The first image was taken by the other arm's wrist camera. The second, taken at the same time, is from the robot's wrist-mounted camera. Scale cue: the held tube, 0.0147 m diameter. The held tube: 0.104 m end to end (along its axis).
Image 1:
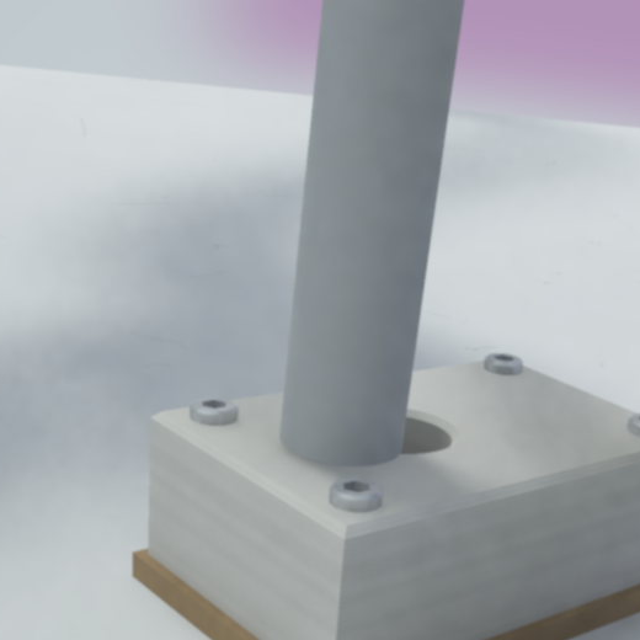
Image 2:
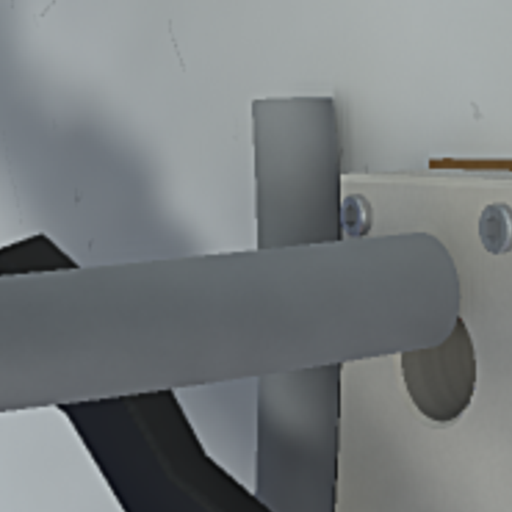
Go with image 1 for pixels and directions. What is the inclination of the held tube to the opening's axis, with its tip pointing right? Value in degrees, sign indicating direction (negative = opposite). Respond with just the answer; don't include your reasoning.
-2
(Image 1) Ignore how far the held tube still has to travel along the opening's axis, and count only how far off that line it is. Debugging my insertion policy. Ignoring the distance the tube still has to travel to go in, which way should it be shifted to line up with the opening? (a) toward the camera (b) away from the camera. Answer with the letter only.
b
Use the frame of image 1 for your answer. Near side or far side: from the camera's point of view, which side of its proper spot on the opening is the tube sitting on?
Near side
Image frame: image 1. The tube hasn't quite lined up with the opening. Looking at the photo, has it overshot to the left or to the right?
It has overshot to the left.
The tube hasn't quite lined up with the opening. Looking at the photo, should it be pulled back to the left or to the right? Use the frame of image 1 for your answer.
It should be pulled back to the right.
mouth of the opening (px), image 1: [393, 429]
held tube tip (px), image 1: [340, 441]
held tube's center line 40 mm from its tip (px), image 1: [381, 101]
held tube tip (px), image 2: [424, 290]
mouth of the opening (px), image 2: [432, 363]
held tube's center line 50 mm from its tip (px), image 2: [70, 336]
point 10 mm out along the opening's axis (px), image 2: [374, 373]
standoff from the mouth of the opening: 0.5 mm
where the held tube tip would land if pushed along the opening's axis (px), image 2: [426, 289]
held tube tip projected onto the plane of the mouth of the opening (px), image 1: [340, 444]
